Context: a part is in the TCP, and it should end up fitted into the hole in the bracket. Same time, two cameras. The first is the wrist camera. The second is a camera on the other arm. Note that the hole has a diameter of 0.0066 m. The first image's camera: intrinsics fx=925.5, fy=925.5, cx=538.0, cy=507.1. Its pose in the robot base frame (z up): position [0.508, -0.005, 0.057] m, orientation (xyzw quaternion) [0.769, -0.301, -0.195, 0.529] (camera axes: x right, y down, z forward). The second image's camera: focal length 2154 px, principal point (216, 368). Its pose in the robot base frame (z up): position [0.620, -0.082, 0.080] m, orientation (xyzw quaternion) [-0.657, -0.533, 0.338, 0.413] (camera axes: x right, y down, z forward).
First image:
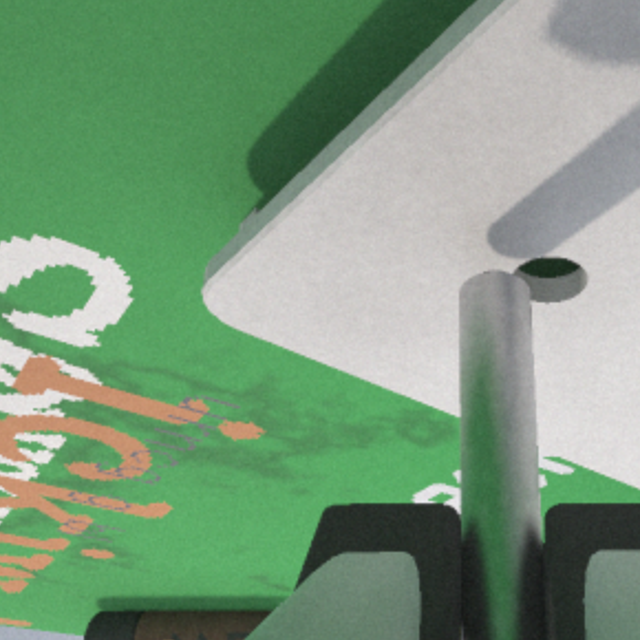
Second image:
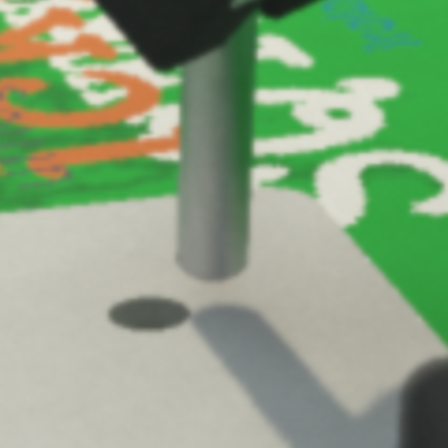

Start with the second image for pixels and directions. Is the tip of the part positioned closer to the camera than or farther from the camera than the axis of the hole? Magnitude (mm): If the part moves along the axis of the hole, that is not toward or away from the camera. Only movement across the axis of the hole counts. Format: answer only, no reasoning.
2.2 mm farther

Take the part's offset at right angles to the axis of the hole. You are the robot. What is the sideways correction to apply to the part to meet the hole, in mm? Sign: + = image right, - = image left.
-5.1 mm

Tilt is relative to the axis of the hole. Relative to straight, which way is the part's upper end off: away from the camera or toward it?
Its upper end is off toward the camera.

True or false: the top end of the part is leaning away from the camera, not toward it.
False
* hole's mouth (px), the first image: (549, 280)
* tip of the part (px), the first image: (494, 286)
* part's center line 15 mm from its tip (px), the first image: (499, 450)
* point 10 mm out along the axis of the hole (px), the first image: (552, 384)
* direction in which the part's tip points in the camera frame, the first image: [-0.04, -0.91, 0.41]
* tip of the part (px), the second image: (212, 270)
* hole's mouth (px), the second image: (149, 313)
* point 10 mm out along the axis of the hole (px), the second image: (147, 196)
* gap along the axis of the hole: 2.8 mm
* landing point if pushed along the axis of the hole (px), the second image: (212, 301)
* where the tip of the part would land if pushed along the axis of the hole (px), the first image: (494, 258)
